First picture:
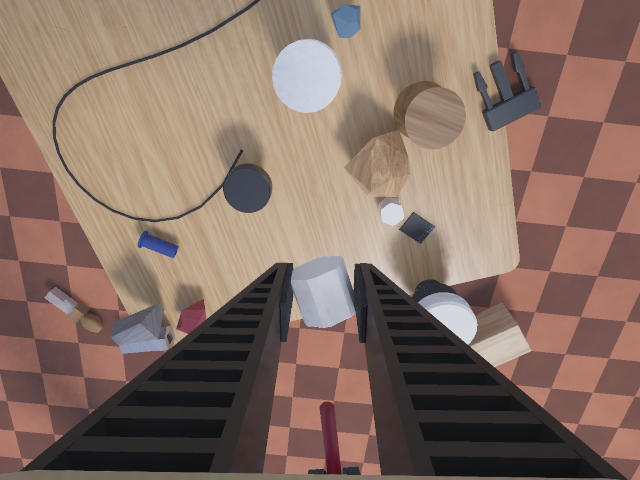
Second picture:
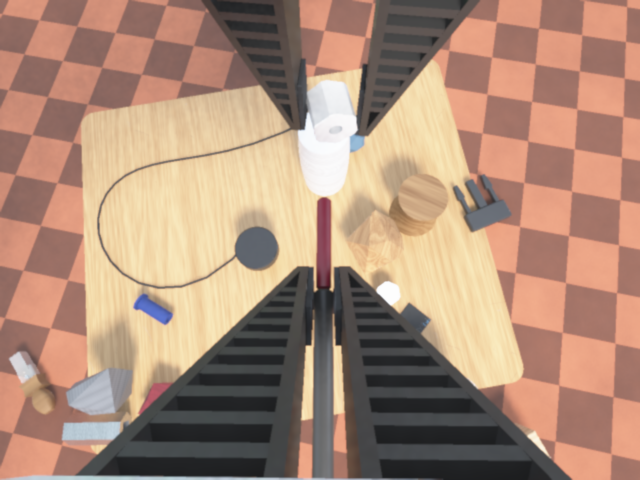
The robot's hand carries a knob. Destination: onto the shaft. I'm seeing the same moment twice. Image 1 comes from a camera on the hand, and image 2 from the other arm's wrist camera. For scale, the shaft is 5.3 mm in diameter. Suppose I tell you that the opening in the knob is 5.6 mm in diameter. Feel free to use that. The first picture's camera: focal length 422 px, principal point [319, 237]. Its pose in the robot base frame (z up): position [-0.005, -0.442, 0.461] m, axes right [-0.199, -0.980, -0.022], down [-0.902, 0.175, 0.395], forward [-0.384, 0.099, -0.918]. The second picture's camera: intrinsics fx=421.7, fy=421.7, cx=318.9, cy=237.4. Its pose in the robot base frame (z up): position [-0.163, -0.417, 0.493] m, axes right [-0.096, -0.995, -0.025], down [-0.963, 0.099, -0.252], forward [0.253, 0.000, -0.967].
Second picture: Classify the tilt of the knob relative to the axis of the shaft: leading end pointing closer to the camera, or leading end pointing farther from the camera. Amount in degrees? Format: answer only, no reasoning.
closer, 3°
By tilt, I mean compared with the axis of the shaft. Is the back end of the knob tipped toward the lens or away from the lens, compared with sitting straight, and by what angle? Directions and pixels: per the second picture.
Away from the lens, 3°
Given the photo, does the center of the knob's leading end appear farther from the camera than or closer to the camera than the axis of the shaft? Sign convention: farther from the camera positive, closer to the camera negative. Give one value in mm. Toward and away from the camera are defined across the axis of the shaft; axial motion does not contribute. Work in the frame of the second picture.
5
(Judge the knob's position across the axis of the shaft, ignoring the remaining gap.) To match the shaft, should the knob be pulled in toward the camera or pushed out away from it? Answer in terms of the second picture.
Pulled in
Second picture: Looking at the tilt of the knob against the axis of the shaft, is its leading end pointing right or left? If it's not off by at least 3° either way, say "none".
right
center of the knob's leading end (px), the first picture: [331, 313]
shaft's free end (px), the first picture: [326, 404]
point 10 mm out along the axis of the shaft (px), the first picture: [323, 379]
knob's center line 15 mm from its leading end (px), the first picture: [317, 272]
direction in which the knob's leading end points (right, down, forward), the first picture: [0.31, 0.92, 0.25]
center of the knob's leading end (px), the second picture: [335, 129]
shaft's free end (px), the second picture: [324, 198]
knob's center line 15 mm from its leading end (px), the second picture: [327, 100]
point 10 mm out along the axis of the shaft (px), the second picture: [324, 173]
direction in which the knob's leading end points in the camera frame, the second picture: [0.21, 0.90, -0.37]
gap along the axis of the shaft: 32 mm
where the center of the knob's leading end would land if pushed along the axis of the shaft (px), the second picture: [336, 204]
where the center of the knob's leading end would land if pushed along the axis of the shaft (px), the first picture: [339, 393]
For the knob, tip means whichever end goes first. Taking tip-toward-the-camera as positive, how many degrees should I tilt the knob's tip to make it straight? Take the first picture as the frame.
-4 degrees
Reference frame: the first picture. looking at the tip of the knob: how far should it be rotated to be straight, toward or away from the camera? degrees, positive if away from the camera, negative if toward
+4°
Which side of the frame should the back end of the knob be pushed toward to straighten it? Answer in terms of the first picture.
Right
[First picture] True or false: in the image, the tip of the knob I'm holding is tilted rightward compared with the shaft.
True
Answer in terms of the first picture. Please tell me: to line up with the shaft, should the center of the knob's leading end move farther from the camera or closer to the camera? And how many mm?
closer, 5 mm
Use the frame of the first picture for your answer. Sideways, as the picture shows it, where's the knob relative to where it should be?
Too far right
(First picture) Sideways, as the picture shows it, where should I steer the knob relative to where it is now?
Further left
